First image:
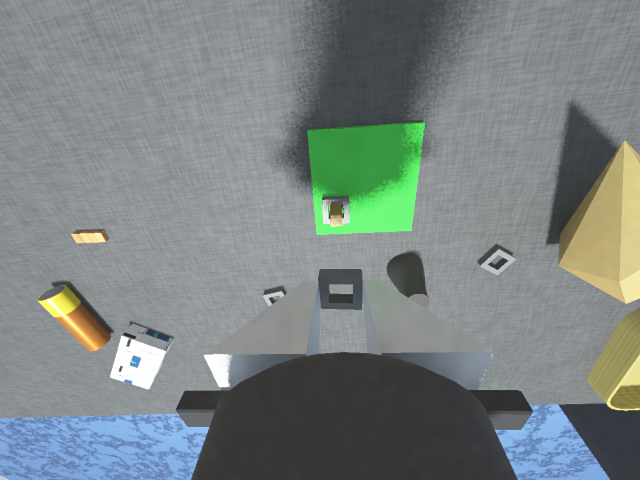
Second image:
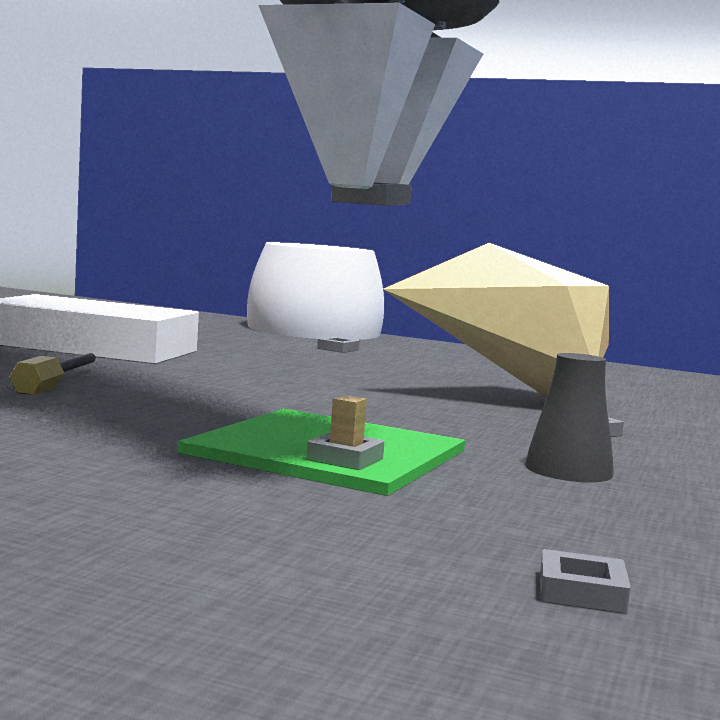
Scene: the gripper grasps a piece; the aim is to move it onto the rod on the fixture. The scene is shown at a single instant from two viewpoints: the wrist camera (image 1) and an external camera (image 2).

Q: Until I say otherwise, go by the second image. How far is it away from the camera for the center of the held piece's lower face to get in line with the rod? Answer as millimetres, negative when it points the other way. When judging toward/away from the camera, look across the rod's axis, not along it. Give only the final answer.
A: -0.6

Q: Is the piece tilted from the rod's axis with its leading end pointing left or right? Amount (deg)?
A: Right, 2 deg

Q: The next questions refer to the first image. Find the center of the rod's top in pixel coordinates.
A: (336, 220)

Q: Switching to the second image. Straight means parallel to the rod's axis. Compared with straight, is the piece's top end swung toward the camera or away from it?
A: The top end is swung toward the camera.

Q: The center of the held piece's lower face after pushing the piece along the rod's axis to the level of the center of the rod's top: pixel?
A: (355, 398)

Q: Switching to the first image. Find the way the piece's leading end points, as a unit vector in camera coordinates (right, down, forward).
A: [0.11, -0.52, 0.85]

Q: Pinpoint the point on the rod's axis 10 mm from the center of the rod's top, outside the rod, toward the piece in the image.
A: (336, 228)

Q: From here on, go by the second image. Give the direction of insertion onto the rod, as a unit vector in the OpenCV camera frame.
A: [-0.08, 0.99, 0.15]

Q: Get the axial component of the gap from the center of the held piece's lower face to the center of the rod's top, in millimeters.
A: 60.8 mm

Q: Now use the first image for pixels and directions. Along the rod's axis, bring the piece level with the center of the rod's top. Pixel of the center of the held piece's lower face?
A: (338, 222)

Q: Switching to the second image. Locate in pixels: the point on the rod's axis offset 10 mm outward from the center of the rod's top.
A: (352, 367)

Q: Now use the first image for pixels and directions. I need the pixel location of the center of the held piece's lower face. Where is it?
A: (341, 284)

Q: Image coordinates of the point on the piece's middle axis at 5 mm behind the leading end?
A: (340, 292)

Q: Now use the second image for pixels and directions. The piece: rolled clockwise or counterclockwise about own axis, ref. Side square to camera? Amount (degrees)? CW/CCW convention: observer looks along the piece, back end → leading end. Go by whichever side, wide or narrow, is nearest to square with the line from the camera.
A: Clockwise, 24 deg

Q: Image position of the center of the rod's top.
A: (349, 398)

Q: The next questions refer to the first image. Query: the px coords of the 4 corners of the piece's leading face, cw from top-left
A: (319, 268), (362, 268), (361, 300), (322, 299)

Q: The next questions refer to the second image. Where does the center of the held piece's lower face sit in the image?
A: (371, 203)

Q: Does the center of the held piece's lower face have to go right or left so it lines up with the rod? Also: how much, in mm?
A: Left, 1.8 mm

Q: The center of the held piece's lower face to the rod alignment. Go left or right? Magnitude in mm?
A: Left, 1.8 mm
